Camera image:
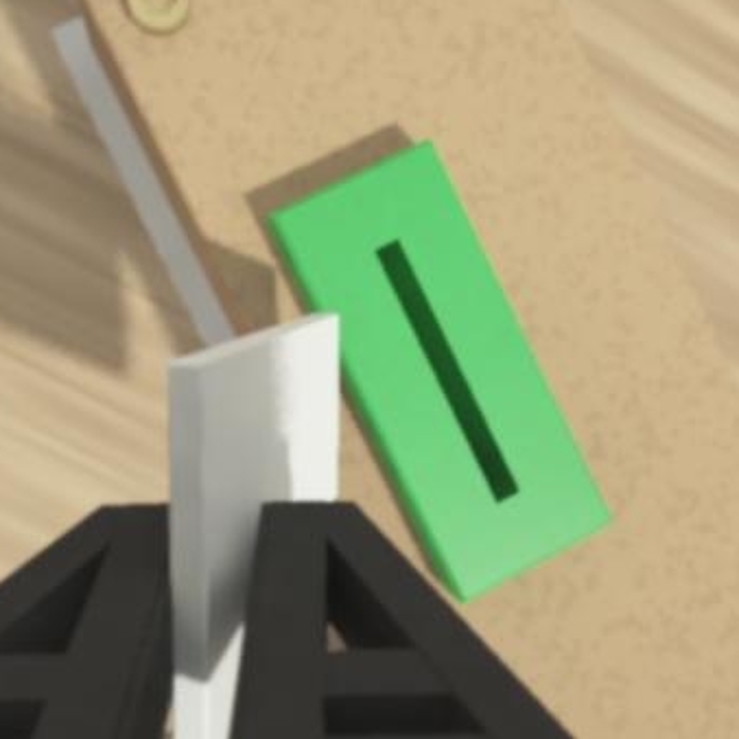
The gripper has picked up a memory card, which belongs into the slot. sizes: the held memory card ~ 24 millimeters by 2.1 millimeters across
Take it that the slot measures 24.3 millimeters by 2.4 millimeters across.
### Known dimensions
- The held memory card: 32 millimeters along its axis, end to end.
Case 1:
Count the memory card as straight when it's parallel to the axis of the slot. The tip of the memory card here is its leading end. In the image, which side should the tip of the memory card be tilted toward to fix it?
Left
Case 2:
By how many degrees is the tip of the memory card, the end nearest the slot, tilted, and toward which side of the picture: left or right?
21° to the right
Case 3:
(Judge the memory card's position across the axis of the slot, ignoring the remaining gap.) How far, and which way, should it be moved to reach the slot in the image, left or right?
10.9 mm right
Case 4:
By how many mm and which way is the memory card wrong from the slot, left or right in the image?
10.9 mm left
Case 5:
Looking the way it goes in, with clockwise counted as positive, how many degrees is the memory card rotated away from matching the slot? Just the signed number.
+27
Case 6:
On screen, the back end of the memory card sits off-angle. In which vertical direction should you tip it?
Up
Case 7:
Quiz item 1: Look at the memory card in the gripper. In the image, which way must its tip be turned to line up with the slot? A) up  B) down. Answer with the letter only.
B
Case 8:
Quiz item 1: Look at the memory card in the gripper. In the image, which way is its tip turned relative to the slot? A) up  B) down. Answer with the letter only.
A
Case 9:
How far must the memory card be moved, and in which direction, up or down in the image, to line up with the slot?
7.1 mm up
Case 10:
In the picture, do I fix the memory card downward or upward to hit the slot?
Fix it upward in the picture.
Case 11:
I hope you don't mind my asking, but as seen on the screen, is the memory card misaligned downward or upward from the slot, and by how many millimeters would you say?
Downward, 7.1 mm
